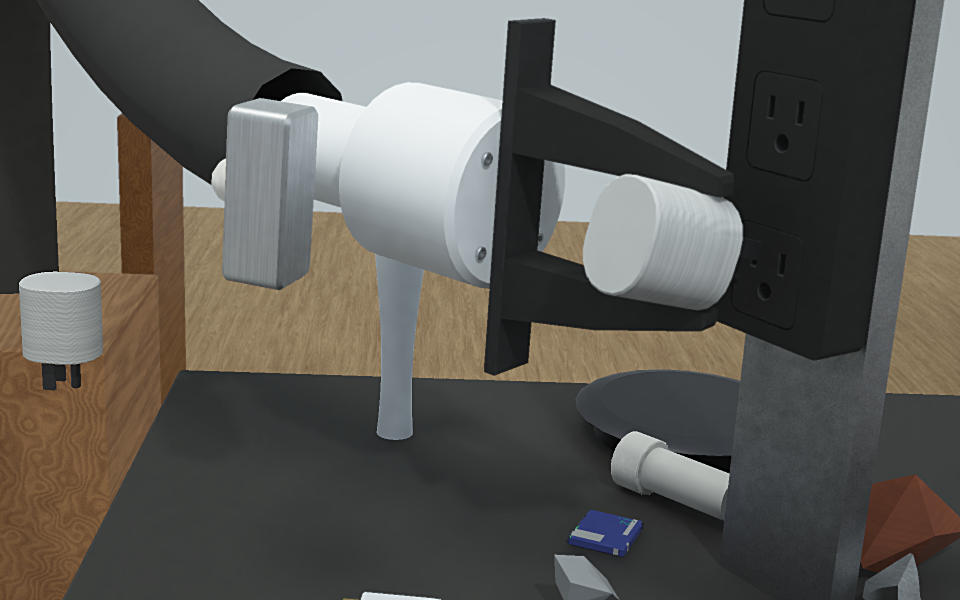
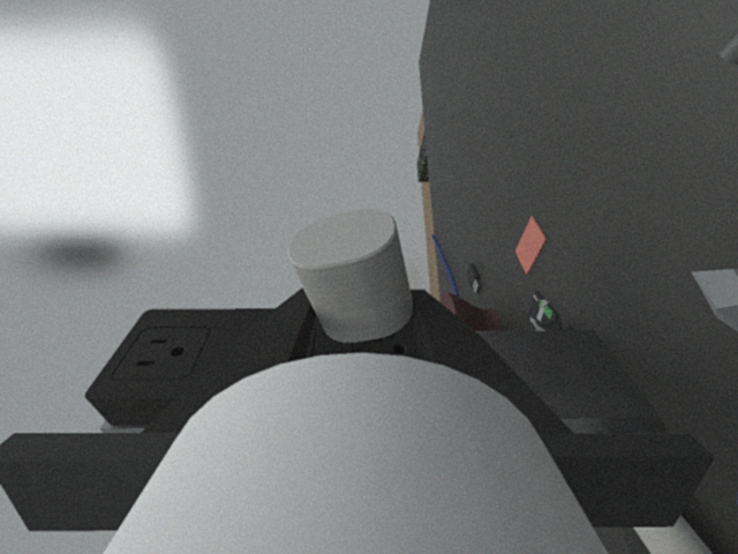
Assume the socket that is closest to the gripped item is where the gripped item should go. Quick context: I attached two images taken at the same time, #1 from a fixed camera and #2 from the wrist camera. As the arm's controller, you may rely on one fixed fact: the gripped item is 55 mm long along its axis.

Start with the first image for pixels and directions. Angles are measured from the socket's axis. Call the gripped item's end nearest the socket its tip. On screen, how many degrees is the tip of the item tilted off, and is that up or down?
14.3°, down

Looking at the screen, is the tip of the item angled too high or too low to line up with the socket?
Too low

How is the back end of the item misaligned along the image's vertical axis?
Tilted up

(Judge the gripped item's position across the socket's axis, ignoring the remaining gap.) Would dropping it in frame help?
Yes

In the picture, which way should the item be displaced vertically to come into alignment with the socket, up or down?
Down

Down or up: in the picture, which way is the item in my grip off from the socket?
up

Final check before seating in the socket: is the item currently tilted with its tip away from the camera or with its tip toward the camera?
It is tilted with its tip 3.9° away from the camera.
